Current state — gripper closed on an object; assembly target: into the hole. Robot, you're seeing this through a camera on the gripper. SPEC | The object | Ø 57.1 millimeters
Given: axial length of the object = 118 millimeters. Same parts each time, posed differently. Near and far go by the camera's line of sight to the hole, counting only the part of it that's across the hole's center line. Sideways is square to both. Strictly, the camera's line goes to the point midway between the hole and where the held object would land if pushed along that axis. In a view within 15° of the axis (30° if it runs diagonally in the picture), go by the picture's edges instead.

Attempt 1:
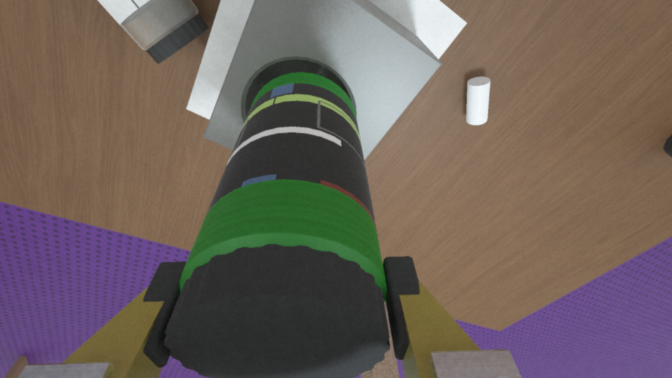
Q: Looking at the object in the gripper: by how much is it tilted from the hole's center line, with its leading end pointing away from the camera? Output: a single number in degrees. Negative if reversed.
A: 0
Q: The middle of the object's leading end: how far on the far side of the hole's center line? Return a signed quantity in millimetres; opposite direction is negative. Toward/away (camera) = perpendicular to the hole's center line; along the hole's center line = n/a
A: 2.4
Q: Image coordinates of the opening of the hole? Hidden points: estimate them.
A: [299, 116]
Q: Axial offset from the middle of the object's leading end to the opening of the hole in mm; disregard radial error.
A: 3.4 mm

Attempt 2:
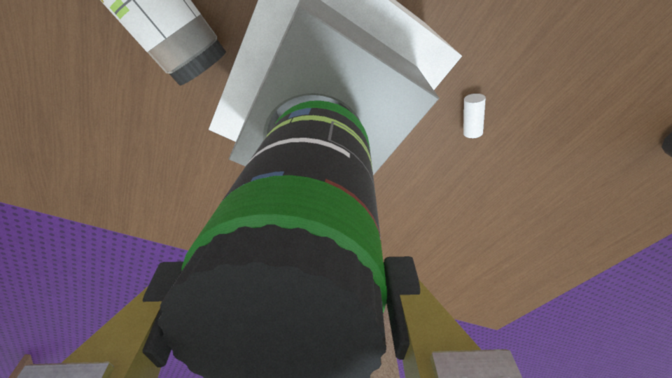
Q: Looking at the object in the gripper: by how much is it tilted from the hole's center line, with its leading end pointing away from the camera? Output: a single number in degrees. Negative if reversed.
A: 9
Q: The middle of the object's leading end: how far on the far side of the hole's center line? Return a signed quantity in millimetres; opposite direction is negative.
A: -4.7
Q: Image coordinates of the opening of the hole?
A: [314, 141]
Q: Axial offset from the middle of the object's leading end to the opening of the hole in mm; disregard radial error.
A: 15.8 mm

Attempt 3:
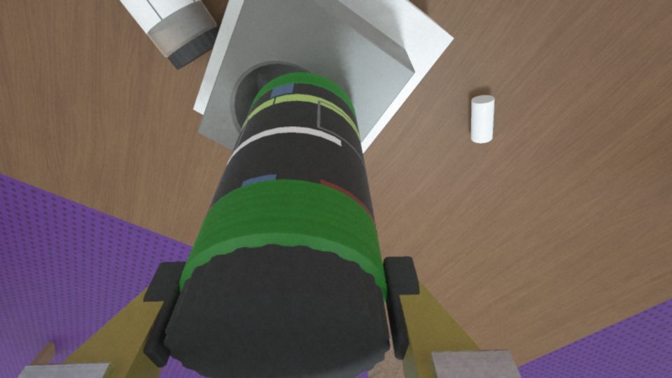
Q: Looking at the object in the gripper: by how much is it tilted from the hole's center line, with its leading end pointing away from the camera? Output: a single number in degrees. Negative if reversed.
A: 0
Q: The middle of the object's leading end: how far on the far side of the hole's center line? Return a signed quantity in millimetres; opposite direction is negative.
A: -9.0
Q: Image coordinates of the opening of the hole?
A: [282, 116]
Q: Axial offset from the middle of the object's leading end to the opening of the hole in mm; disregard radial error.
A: 13.3 mm

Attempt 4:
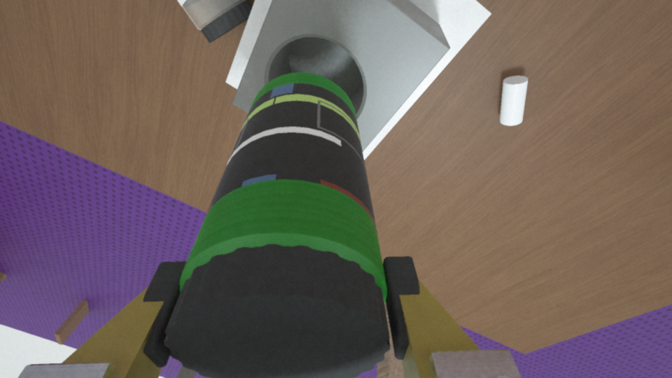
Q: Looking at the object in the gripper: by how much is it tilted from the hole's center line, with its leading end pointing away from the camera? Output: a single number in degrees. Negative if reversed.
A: 5
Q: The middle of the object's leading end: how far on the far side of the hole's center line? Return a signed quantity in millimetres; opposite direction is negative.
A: 6.2
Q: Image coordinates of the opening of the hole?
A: [314, 90]
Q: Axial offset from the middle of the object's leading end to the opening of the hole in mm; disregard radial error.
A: 28.5 mm

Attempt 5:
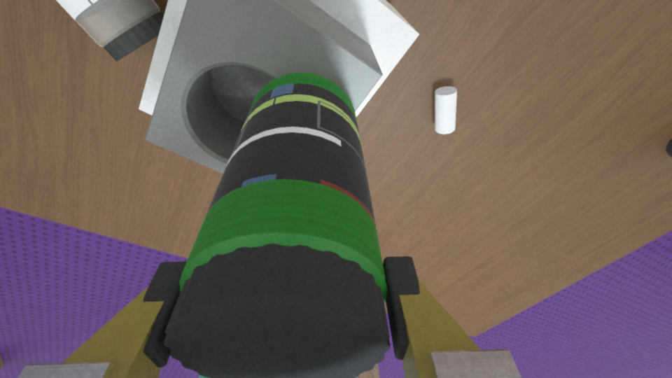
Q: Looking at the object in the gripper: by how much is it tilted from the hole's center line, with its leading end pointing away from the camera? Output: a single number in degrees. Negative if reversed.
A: 0
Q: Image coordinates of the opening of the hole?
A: [242, 121]
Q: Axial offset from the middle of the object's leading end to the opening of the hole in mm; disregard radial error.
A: 0.1 mm

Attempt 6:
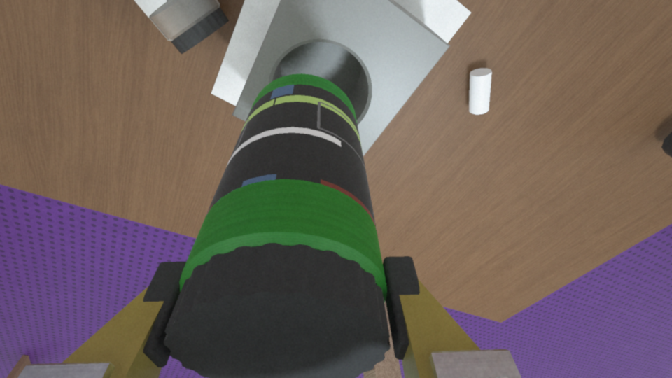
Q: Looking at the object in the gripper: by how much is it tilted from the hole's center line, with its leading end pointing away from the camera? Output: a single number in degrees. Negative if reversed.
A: 0
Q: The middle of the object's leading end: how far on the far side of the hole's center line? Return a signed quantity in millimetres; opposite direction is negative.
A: 6.5
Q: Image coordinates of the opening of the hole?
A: [320, 95]
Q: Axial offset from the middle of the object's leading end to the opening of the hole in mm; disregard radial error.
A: 27.2 mm

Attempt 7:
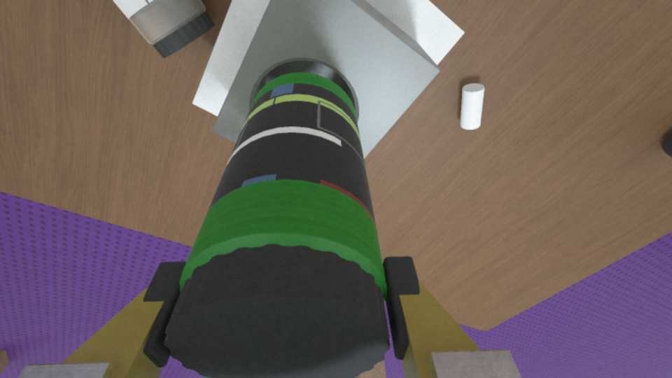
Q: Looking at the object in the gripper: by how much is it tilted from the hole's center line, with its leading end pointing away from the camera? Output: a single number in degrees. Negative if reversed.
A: 0
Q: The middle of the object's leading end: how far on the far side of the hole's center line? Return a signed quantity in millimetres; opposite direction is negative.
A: -0.3
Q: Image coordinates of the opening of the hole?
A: [304, 114]
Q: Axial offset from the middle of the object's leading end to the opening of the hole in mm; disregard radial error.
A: 11.7 mm

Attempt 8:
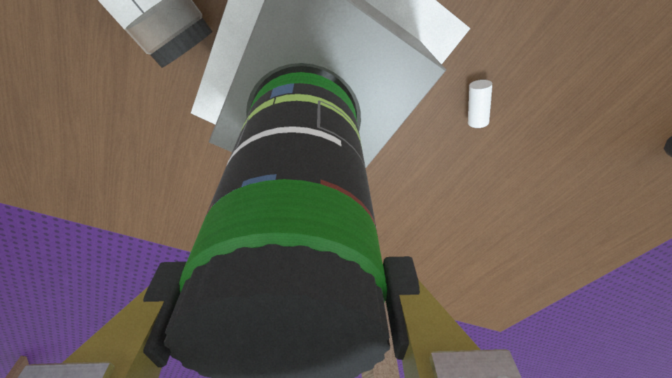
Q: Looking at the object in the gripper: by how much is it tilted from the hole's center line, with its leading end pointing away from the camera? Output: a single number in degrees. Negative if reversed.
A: 0
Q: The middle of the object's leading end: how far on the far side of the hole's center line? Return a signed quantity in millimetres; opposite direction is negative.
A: 0.0
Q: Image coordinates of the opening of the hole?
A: [304, 121]
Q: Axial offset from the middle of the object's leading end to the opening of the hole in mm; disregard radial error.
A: 2.6 mm
